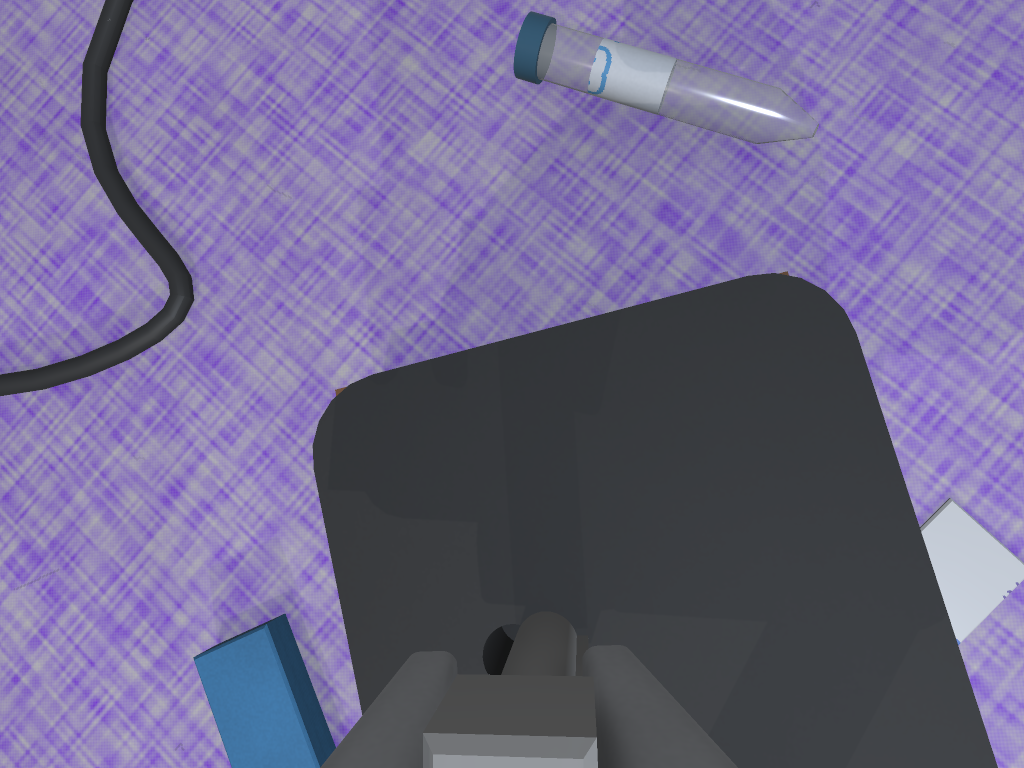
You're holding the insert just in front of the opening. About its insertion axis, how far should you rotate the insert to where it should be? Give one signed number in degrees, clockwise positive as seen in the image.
-12°

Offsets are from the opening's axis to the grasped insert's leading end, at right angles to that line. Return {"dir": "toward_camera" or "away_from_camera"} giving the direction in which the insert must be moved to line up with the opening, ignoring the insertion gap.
{"dir": "away_from_camera"}

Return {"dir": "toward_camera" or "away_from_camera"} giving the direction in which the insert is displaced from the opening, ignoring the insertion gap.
{"dir": "toward_camera"}

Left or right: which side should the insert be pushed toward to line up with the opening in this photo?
left

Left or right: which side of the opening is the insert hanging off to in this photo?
right

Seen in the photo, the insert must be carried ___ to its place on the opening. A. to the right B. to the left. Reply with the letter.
B
